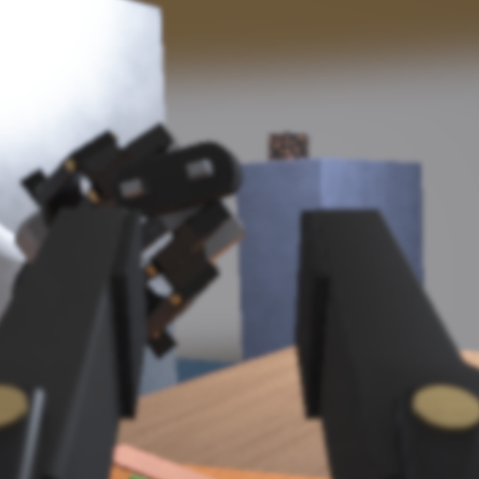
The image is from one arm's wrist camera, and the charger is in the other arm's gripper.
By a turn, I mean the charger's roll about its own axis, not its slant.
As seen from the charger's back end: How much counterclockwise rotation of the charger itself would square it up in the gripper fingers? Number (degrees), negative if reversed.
-22
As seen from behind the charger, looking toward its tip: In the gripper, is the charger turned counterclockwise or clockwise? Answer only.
Counterclockwise
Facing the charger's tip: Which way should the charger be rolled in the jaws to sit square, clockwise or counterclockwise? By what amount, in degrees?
Counterclockwise, 22°
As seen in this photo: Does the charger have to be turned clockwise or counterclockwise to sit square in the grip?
Counterclockwise
